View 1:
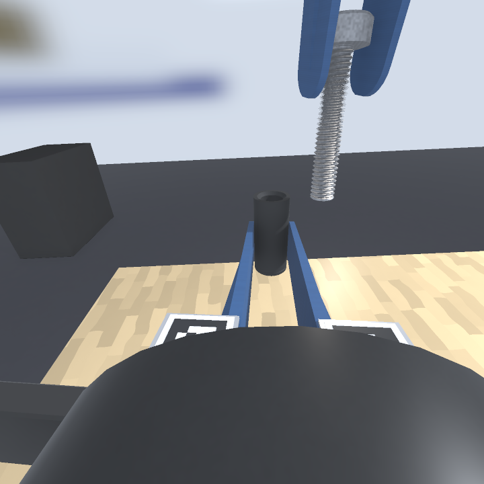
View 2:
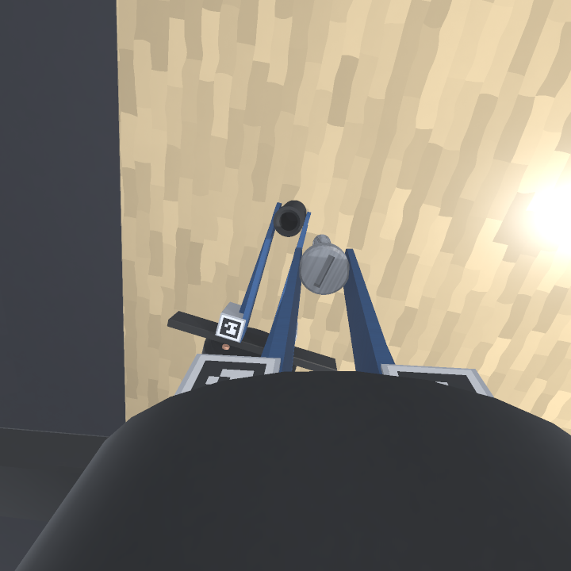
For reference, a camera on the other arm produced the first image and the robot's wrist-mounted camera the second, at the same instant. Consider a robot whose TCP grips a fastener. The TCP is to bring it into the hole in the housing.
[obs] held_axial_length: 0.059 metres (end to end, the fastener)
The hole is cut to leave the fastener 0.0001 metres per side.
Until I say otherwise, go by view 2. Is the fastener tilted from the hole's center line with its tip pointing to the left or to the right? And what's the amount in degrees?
left, 1°
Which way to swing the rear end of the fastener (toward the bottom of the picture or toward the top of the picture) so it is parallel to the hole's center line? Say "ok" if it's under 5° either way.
ok
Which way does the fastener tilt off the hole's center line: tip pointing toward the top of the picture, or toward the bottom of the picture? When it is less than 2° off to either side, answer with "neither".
down
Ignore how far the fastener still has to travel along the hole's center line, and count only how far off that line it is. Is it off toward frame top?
No
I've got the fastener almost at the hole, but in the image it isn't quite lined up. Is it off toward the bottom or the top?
bottom
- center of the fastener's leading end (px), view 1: (321, 197)
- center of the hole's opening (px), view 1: (271, 195)
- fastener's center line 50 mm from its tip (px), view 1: (337, 53)
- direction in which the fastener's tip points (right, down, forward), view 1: [0.04, 0.88, 0.46]
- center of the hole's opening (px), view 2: (288, 221)
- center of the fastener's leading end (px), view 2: (321, 242)
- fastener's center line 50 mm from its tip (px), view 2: (323, 265)
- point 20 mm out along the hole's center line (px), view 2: (283, 228)
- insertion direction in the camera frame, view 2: [0.11, -0.35, 0.93]
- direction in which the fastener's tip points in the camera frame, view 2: [0.10, -0.31, 0.94]
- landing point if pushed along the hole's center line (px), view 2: (321, 242)
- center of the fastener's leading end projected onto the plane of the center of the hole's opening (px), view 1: (321, 199)
